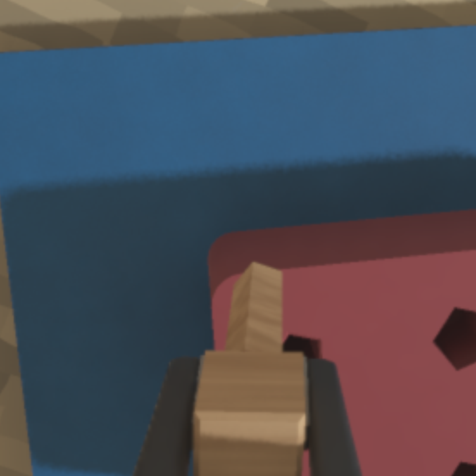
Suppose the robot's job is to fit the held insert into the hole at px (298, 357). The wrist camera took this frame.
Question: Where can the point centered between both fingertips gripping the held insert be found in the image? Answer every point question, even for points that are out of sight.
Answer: (253, 368)

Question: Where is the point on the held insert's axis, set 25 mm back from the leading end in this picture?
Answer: (257, 331)

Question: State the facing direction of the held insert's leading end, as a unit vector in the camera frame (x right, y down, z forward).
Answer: [-0.08, -0.25, 0.96]

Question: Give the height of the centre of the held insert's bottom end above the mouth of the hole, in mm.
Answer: 16 mm

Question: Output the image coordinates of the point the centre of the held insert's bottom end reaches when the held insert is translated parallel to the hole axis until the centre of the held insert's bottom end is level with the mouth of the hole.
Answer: (255, 267)

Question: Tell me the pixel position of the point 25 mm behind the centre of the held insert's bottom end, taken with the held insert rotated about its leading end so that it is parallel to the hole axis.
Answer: (269, 319)

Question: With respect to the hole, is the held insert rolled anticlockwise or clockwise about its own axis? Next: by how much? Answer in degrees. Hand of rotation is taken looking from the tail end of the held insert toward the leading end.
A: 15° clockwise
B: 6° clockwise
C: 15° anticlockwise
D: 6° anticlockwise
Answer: B

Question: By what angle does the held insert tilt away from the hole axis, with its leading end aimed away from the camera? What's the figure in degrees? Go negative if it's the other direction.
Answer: -4

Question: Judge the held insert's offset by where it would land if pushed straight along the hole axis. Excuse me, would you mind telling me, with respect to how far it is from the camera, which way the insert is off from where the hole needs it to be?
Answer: Too near the camera

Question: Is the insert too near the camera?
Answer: Yes
